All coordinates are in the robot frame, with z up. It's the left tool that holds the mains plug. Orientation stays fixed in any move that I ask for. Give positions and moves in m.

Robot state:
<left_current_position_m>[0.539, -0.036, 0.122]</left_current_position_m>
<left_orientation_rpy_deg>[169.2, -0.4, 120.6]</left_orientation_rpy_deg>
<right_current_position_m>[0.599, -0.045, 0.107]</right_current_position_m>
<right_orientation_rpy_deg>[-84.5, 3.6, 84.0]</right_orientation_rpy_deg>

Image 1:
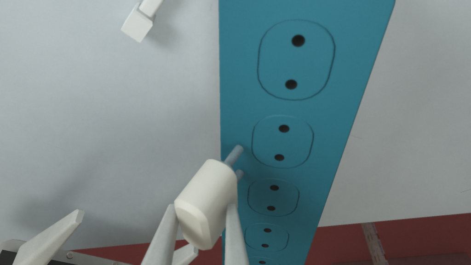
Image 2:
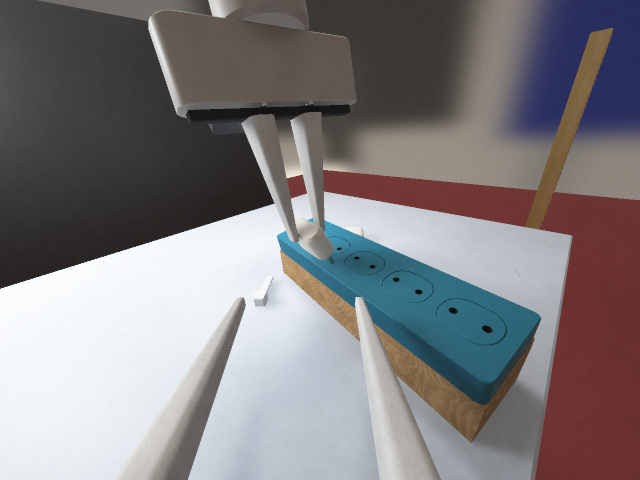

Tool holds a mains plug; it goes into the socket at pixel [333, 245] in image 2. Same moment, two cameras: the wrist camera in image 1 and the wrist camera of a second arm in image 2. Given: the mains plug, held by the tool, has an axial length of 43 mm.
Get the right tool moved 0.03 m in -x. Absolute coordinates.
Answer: [0.569, -0.045, 0.107]
